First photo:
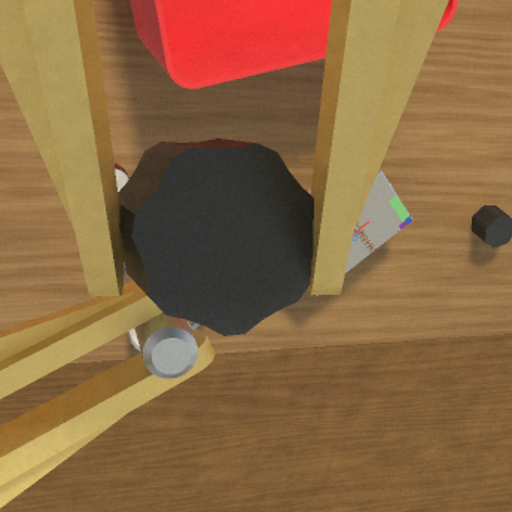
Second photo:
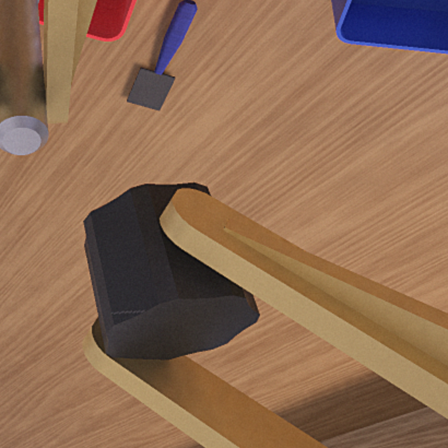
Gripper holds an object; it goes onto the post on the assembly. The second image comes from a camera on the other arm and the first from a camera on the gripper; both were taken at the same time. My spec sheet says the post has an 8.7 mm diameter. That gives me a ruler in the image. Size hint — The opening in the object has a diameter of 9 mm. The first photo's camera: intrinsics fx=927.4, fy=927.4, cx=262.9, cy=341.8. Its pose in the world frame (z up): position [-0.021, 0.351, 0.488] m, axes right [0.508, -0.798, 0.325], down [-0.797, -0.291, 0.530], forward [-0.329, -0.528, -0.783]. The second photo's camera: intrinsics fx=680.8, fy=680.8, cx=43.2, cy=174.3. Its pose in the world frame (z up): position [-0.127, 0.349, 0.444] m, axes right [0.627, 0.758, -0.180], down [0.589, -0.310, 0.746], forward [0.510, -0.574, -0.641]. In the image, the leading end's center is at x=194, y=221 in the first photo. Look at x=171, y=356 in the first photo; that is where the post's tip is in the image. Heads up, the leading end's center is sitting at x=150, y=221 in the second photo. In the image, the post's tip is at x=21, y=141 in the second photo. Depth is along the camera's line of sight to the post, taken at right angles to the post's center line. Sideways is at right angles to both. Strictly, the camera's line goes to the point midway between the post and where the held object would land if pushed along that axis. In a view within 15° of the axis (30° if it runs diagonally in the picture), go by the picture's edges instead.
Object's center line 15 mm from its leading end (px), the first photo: x=221, y=235
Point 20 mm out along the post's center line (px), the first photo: x=190, y=411
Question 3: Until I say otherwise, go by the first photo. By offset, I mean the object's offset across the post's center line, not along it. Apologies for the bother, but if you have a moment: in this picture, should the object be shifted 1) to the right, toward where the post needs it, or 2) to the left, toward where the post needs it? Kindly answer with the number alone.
2
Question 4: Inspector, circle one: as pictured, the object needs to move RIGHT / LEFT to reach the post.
Left
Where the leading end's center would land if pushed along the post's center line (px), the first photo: x=186, y=208
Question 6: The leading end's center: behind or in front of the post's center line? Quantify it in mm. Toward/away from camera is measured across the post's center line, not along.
In front, 20.6 mm
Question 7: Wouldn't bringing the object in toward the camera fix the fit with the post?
No
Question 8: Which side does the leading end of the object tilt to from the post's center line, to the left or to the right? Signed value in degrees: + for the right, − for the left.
-7
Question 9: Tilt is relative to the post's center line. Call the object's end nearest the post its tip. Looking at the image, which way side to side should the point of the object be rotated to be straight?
Right
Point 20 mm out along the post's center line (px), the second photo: x=25, y=243
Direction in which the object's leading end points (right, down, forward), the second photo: [-0.14, -0.80, 0.58]
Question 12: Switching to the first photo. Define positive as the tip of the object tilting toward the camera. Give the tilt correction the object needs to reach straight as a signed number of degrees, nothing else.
5
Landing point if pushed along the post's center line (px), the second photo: x=142, y=184
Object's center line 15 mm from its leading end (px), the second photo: x=173, y=305
